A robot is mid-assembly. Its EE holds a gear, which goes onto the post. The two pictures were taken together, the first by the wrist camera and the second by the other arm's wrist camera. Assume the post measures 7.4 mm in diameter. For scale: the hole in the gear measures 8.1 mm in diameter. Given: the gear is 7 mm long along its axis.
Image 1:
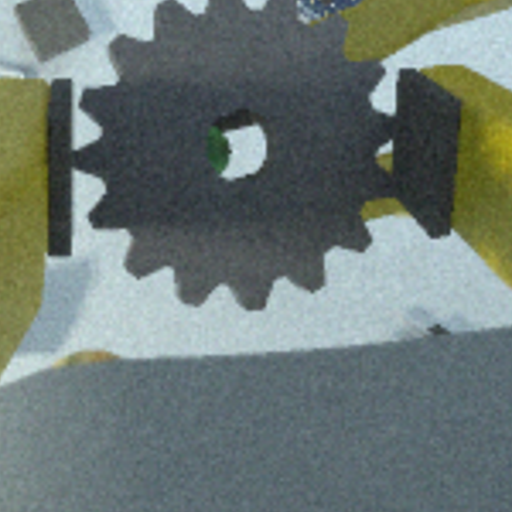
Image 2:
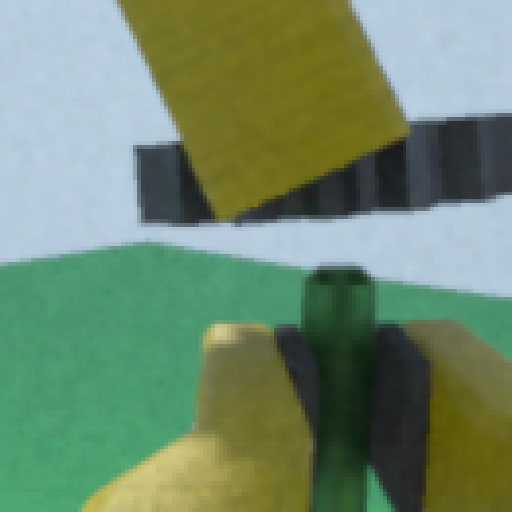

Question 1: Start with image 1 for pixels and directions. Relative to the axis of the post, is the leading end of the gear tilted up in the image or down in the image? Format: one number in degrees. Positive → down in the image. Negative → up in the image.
-6
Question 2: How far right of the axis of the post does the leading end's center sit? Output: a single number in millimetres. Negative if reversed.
2.9
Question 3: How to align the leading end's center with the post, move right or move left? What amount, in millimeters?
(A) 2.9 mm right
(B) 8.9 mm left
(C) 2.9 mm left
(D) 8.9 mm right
C
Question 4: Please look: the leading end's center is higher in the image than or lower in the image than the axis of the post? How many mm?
0.6 mm lower
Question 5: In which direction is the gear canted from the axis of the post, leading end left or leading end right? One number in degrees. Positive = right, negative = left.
-1
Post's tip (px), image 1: (203, 151)
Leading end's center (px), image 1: (232, 148)
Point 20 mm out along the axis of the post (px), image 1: (221, 126)
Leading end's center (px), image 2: (334, 206)
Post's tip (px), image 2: (340, 266)
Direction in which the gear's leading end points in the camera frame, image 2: [0.08, 0.99, -0.10]
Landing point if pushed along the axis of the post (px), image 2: (332, 268)
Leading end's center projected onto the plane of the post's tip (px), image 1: (226, 154)
